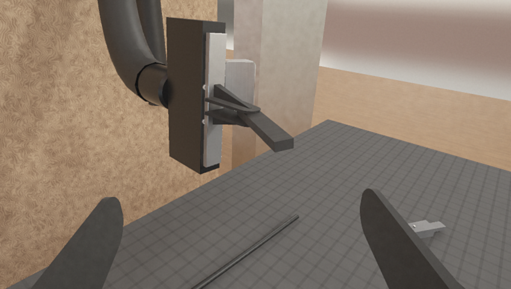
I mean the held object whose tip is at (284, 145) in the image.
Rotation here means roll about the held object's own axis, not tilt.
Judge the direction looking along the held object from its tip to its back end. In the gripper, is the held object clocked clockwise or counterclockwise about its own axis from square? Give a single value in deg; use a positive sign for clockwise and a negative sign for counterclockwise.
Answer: -9
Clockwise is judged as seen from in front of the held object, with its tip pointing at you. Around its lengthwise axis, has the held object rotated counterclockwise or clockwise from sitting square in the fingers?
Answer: counterclockwise
